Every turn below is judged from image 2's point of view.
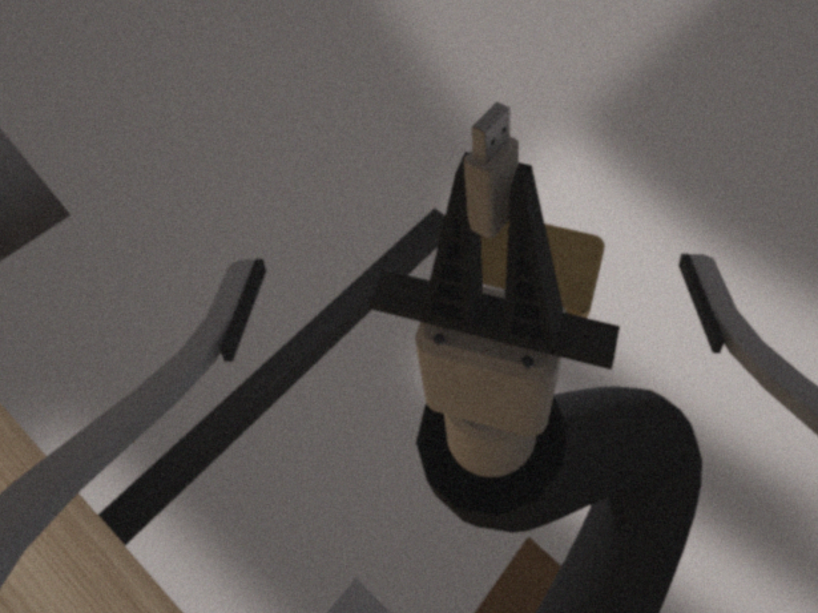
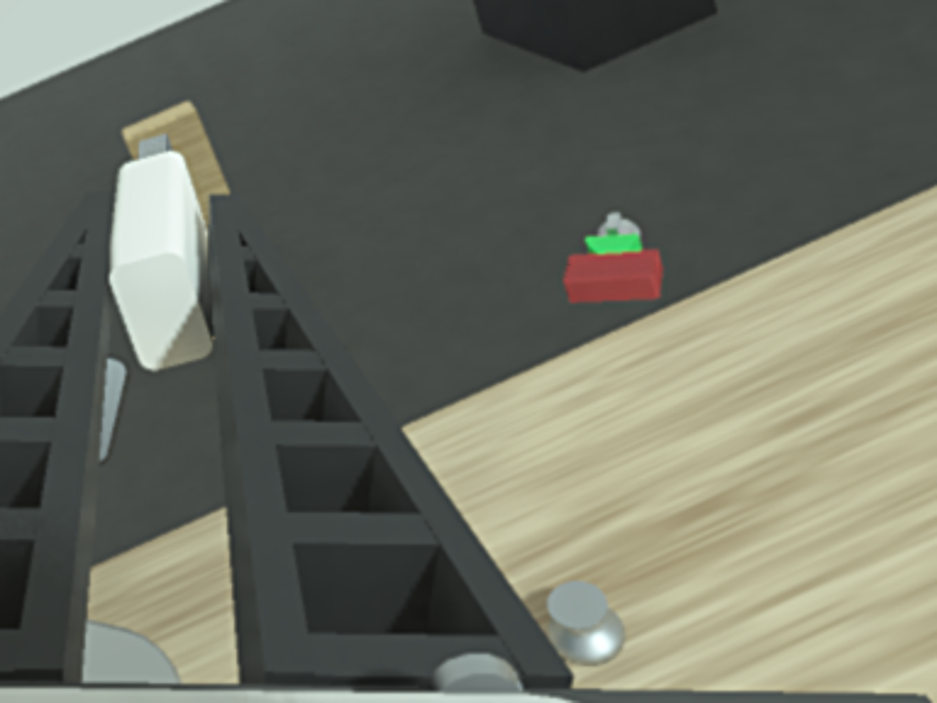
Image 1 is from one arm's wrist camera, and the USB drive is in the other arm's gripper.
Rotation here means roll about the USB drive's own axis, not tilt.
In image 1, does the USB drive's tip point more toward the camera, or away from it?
toward

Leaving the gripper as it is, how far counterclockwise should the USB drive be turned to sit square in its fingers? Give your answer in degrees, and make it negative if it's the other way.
-18.2

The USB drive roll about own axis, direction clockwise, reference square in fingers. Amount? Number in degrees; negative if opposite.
-18.2
